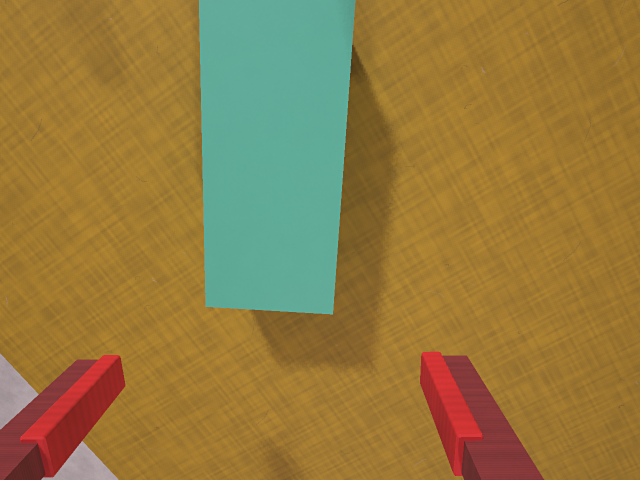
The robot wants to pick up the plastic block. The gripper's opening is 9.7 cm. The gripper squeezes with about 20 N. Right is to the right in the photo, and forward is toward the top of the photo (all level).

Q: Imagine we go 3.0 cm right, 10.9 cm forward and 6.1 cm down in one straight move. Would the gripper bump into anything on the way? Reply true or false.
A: true
